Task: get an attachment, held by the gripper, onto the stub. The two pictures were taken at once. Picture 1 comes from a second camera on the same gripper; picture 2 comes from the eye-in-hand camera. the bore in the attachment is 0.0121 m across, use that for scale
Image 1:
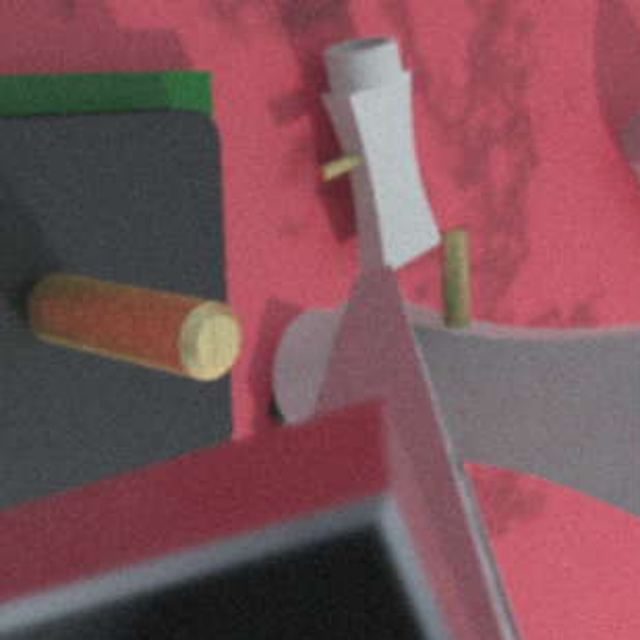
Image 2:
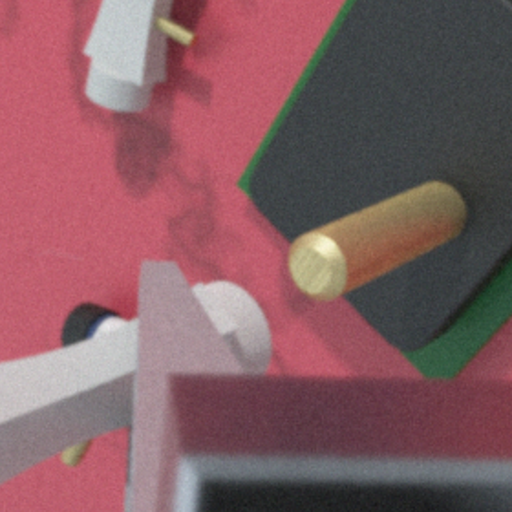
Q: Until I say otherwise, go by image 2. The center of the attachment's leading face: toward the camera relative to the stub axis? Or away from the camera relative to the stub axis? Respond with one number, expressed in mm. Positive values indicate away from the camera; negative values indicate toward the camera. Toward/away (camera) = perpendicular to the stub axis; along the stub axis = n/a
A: -1
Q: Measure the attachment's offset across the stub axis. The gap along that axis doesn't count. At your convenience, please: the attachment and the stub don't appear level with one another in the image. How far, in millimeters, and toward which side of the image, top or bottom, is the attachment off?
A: Toward the bottom, 4 mm
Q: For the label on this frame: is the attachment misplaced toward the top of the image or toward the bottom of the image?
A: Bottom
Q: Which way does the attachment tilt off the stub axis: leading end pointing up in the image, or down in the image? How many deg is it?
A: down, 3 degrees
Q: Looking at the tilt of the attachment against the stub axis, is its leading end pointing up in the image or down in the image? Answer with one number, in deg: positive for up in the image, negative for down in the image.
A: -3
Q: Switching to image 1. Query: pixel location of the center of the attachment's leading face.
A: (314, 369)
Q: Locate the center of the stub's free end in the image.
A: (218, 342)
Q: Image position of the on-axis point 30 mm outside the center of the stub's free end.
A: (373, 376)
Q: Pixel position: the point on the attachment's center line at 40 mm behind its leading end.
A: (594, 408)
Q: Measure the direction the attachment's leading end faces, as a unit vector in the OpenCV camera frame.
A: [-0.80, -0.07, 0.60]
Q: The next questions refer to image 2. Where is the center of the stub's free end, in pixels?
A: (310, 270)
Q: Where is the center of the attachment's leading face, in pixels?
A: (232, 333)
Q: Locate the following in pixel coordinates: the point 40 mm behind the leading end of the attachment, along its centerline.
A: (2, 426)
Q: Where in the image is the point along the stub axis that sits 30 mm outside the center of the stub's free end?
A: (186, 327)
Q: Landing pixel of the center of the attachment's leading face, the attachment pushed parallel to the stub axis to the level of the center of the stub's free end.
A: (324, 288)
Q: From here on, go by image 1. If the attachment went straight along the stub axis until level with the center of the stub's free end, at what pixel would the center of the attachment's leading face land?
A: (198, 343)
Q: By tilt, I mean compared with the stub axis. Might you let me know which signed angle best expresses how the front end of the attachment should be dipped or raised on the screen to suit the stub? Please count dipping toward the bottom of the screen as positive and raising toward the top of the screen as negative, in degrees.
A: -3°
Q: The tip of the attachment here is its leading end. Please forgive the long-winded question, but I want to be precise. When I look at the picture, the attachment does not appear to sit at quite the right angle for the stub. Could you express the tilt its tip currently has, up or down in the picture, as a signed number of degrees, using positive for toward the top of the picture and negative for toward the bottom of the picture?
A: -3°
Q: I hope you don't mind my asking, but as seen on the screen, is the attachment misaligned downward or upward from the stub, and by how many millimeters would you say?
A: Downward, 1 mm
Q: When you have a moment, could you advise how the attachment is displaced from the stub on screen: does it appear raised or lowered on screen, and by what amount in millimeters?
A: Lowered, 1 mm
